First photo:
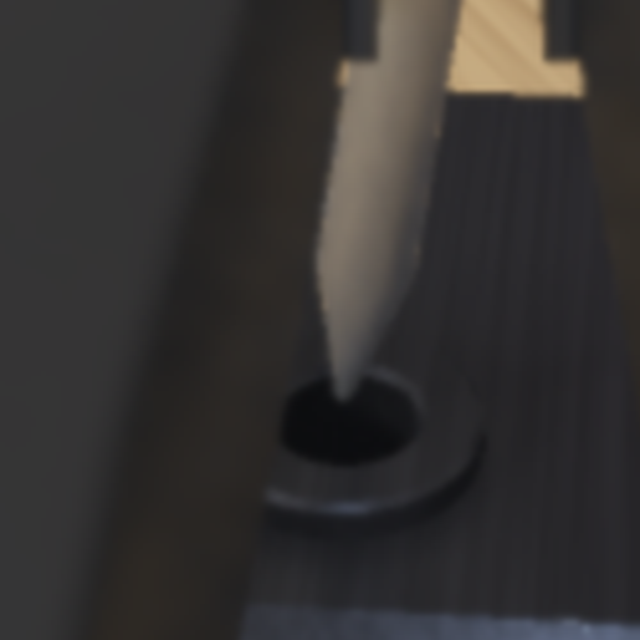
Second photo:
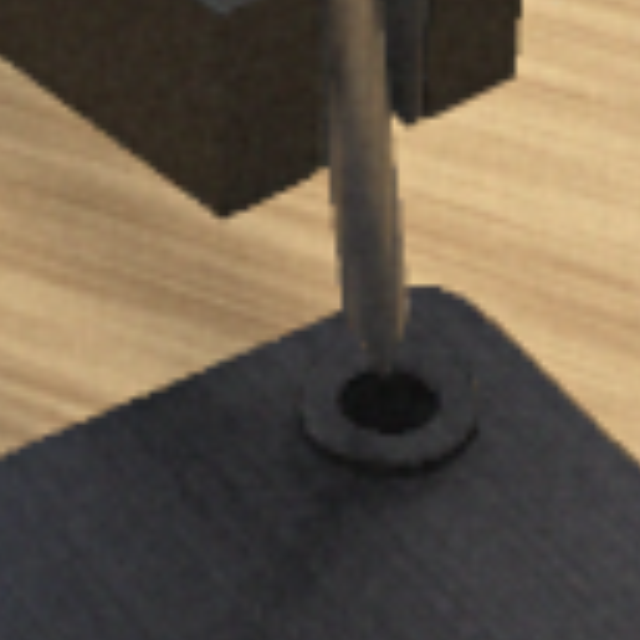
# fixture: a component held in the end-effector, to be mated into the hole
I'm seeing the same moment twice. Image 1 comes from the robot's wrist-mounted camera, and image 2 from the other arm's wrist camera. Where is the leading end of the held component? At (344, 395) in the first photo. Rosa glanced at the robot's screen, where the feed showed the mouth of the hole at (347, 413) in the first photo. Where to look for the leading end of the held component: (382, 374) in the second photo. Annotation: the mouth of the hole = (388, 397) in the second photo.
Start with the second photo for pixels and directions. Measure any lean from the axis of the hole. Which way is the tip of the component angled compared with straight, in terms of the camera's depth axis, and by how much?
Away from the camera, 7°
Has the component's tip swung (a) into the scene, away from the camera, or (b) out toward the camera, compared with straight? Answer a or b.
a
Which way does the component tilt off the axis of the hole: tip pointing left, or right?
Right
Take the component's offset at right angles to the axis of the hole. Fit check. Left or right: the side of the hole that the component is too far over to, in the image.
Left
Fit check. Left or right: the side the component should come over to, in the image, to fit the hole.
Right
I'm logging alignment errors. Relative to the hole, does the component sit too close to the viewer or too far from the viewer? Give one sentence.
It sits too far from the viewer.
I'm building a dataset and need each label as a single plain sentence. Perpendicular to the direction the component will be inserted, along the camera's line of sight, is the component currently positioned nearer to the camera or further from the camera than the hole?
It is positioned further from the camera.
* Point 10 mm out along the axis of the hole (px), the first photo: (345, 268)
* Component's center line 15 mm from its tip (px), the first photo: (381, 174)
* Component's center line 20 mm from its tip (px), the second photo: (367, 226)
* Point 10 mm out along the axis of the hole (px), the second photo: (393, 317)
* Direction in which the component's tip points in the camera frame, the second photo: [0.19, 0.64, 0.75]
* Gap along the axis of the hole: 2.1 mm
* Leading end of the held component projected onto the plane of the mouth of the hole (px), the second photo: (381, 390)
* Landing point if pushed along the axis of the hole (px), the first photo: (344, 424)
